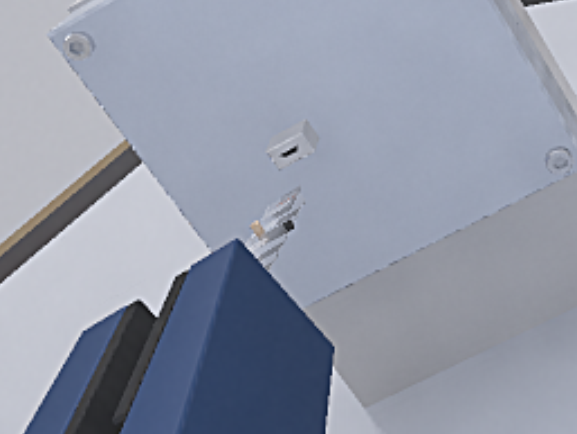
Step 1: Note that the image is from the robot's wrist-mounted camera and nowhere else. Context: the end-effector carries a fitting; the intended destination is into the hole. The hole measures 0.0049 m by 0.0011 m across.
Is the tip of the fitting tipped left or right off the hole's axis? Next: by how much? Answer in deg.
5° right
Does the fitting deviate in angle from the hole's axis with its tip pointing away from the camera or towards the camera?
Away
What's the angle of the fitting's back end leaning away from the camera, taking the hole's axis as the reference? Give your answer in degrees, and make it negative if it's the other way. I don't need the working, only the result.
-6
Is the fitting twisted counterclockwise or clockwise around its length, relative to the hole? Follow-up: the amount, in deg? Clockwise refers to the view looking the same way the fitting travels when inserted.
Unclear from this view: somewhere between 21° clockwise and 8° counterclockwise. I'd look again from closer, or from another side.
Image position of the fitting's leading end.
(293, 191)
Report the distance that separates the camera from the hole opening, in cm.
20.3 cm
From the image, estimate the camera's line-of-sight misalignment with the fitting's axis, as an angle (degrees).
27
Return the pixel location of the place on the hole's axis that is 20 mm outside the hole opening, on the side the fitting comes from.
(271, 202)
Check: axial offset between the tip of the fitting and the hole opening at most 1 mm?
No
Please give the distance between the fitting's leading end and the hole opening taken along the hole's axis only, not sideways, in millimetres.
12.0
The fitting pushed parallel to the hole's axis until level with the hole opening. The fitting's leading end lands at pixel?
(303, 162)
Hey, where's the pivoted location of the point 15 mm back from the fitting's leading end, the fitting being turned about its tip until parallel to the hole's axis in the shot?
(279, 234)
